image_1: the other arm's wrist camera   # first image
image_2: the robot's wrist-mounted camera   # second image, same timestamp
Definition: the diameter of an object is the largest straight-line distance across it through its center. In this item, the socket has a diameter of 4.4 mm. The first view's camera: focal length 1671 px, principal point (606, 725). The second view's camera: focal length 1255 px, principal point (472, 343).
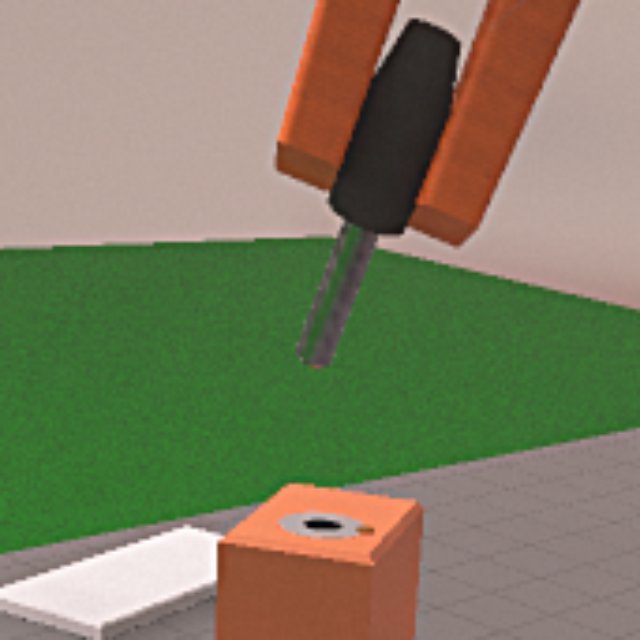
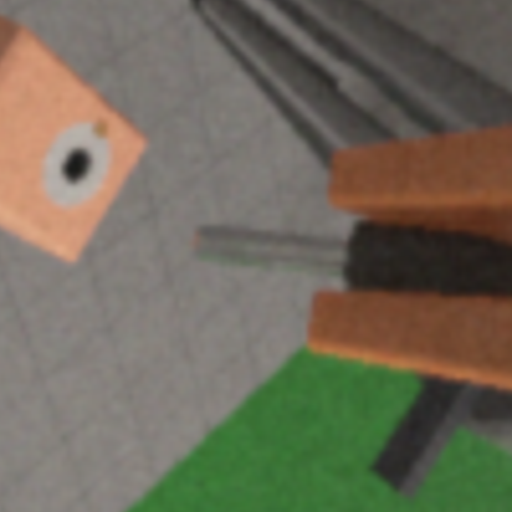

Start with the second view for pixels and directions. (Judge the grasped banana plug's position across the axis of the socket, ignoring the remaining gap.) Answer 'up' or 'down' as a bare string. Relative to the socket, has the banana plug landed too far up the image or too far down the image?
down
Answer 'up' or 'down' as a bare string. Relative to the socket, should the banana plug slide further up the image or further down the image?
up
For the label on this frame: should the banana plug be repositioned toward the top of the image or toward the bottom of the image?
Top
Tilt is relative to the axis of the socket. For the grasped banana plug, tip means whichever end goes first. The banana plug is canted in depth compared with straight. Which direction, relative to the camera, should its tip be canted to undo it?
Away from the camera
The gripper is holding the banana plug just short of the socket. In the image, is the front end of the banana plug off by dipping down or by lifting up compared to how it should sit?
down
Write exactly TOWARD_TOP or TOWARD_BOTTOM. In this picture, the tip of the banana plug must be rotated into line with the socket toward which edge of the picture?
TOWARD_TOP
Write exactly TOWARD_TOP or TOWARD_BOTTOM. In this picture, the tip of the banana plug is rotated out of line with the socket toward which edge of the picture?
TOWARD_BOTTOM
